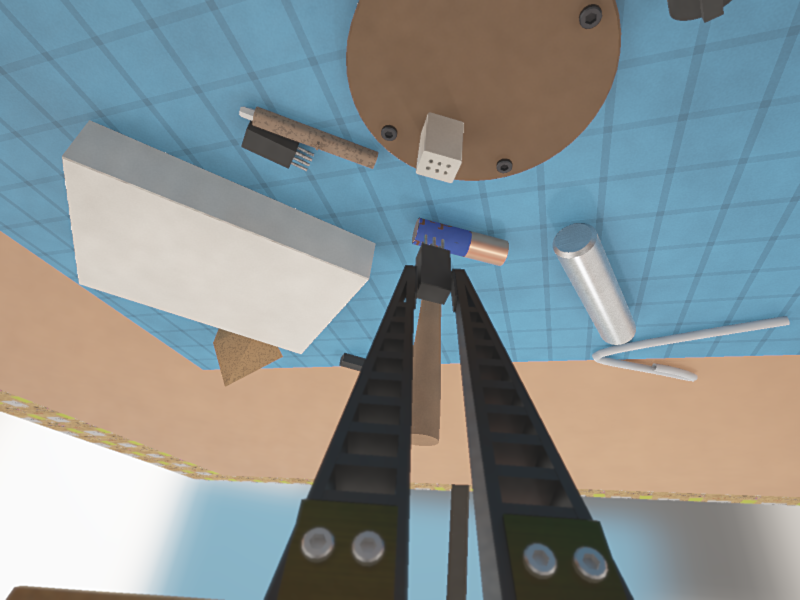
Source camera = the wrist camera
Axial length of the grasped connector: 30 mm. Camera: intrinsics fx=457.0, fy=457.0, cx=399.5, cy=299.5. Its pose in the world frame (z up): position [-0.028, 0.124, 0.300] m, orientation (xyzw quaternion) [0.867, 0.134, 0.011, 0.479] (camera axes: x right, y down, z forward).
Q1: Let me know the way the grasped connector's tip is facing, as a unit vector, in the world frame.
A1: [0.00, -0.22, -0.98]
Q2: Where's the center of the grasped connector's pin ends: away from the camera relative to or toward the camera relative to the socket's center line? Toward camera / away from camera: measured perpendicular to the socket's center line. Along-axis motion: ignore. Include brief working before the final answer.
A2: Tip at (432, 241), socket at (438, 167)
Gap along the axis ≈ 18.0 mm
Pushed straight in, it lands at (435, 208)
Its miss has a component of 41.2 px away from the camera
Scale that way ≈ 1.87 px/mm
Offset = 41.2 / 1.87 = 22.0 mm
Answer: away
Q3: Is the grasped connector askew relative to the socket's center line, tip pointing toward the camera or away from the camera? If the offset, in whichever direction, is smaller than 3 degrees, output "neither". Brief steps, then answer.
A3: If it were straight, the grasped connector would be seen about 50° from end-on
It's seen about 38° from end-on
Its tail end leans 50 - 38 = 12° toward the camera, so its tip points away from the camera
Answer: away
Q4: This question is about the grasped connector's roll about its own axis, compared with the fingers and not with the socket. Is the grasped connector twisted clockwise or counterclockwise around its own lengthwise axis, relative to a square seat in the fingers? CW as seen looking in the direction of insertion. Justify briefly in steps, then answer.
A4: Across its tip, its midline runs from (423, 238) to (442, 244)
Square in the fingers, that would run from (422, 240) to (442, 242)
So it's rolled about 13° clockwise
Answer: clockwise
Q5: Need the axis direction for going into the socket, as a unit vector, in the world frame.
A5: [0.00, 0.00, -1.00]
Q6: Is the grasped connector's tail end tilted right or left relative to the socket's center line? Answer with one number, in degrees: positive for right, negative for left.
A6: 3
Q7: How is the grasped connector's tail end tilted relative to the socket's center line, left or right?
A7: right
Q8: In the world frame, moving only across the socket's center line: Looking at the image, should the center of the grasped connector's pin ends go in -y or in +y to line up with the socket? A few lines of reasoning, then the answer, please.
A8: Move right ≈ -0.6 mm, along [0.97, 0.24, 0.00]
Move away from the camera ≈ -22.0 mm, along [0.24, -0.97, 0.00]
y: -0.6 × 0.24 + -22.0 × -0.97 = 21.2 mm
Answer: +y
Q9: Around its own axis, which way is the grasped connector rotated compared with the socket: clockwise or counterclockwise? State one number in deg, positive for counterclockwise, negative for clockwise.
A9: -1
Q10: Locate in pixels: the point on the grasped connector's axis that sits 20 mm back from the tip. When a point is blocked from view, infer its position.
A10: (432, 274)
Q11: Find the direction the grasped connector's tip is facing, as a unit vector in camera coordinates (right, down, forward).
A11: [0.05, -0.71, 0.71]
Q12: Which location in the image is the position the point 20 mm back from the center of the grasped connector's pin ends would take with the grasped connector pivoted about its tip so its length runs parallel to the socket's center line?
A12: (429, 282)
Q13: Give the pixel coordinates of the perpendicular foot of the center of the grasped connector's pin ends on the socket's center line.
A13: (435, 201)
